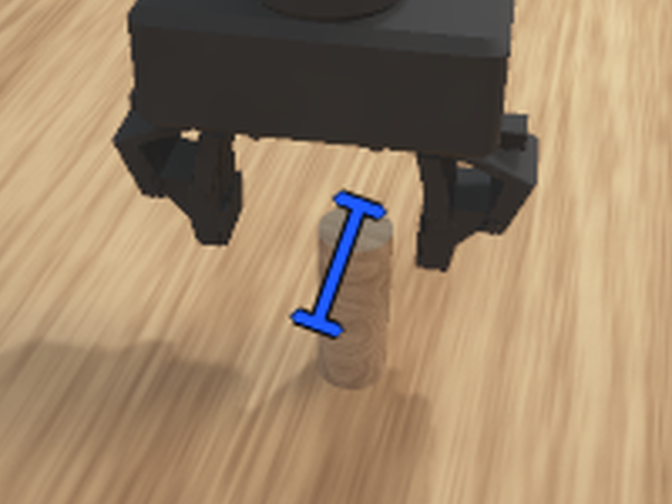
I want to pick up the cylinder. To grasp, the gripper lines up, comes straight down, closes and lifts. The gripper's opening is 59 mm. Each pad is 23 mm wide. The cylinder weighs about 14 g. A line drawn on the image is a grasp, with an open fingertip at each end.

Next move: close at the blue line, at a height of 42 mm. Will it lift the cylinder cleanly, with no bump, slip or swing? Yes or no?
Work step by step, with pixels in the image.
Open fingertips: [317, 323] and [359, 205]
Way in: clear.
The fingers overlap it by 15 mm from their tips.
Width at the pads: 22 mm
Once gripped, the pads press on it head-on.
Weight: about 14 g
Center of mass: [353, 299], 3 mm horizontally from the middle of where it's gripped
The pads can hold that.
Answer: Yes
